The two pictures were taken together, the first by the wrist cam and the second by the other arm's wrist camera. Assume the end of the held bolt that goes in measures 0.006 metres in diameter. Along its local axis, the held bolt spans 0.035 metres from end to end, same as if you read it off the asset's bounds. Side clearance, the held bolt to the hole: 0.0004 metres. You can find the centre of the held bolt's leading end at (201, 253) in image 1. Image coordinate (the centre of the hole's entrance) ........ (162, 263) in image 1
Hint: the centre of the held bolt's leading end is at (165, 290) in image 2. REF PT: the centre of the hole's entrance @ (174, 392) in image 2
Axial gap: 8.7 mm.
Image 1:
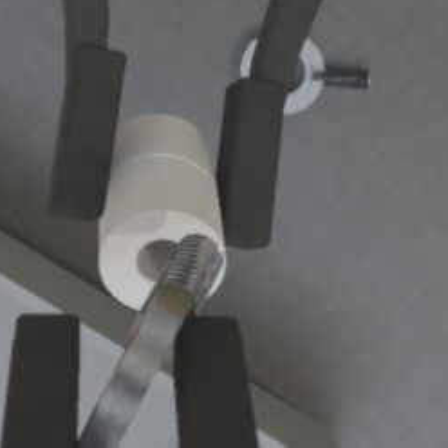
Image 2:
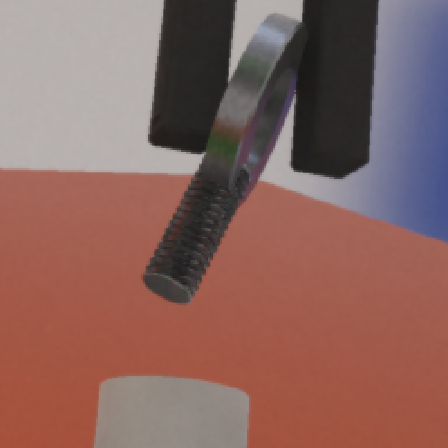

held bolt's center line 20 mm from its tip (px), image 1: (142, 362)
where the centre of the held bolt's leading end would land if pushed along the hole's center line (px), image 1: (196, 210)
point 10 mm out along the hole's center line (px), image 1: (165, 314)
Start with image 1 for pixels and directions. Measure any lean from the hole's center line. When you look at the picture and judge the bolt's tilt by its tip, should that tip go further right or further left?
The tip should go further left.
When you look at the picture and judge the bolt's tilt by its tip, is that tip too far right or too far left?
The tip is too far right.
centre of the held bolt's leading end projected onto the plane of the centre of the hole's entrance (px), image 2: (158, 373)
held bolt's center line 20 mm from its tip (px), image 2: (242, 138)
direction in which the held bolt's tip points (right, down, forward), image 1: [0.37, -0.38, 0.85]
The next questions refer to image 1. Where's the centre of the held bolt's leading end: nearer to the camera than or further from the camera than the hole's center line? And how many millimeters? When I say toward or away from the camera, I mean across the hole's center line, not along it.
8 mm nearer
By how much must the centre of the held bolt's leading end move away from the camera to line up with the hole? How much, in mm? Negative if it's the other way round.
+8
